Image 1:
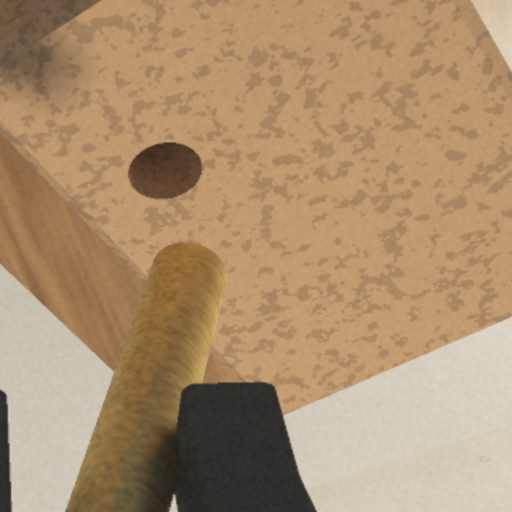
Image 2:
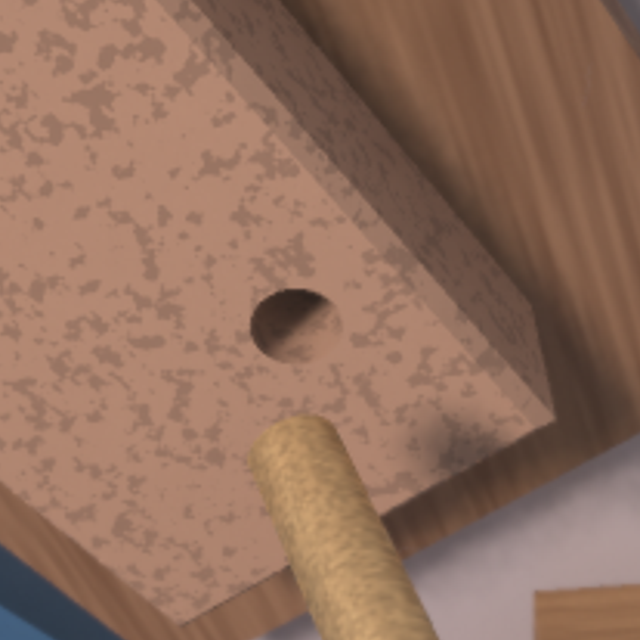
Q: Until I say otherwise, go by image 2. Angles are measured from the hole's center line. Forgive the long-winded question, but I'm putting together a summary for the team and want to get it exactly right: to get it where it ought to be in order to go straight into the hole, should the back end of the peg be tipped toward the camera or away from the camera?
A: Toward
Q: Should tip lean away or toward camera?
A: away
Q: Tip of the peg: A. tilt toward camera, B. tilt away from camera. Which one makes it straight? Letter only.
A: B
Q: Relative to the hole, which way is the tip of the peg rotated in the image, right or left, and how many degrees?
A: Left, 20 degrees
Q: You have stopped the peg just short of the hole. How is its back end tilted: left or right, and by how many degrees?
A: Right, 20°
